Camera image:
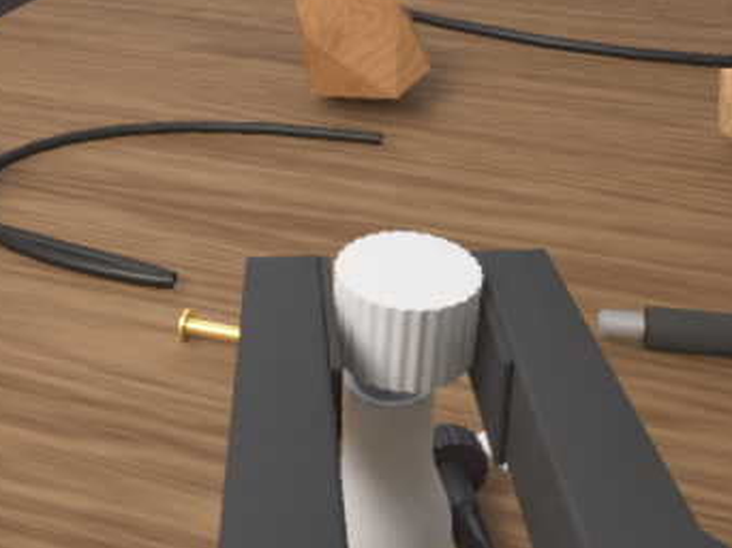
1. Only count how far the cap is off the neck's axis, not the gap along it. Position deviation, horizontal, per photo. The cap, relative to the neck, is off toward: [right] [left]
Right
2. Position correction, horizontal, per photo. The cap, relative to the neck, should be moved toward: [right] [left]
Left
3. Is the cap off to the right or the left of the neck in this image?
The right
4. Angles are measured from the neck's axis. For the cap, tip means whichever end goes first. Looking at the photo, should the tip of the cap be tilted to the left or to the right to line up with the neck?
To the right.
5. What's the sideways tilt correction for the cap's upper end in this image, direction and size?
Left, 2°
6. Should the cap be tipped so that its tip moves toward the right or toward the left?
Its tip should move toward the right.
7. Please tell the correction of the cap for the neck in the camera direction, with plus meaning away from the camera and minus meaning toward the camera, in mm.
+7.3 mm
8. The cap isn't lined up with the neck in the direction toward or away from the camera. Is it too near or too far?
Too near
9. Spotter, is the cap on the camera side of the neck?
Yes
